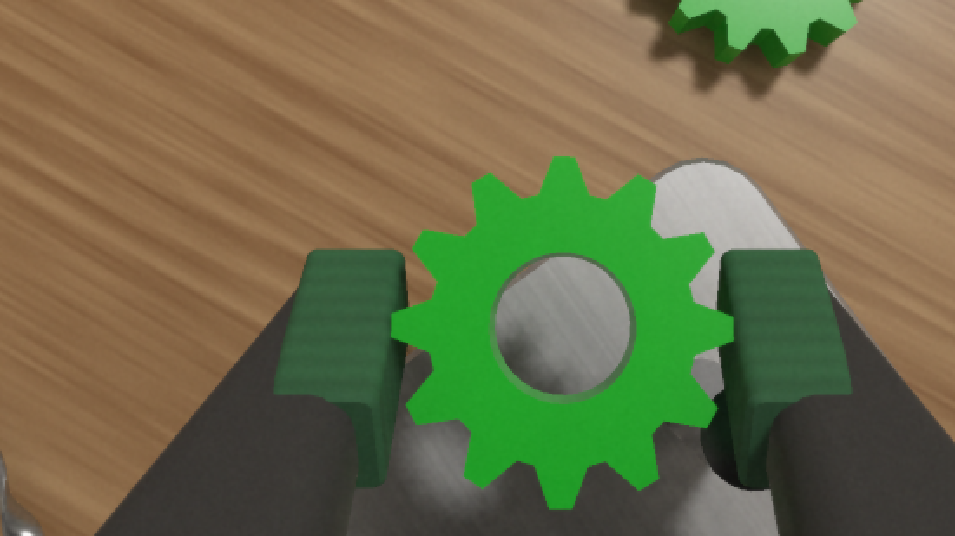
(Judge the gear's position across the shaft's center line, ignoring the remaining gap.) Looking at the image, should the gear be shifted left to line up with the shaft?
No

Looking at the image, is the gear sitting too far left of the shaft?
Yes

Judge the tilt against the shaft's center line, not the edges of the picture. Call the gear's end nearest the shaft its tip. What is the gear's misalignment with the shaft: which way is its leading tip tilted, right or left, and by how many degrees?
Right, 2 degrees

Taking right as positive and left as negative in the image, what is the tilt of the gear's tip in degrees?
2°

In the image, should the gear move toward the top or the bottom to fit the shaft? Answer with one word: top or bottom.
bottom

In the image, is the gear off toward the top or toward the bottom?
Top
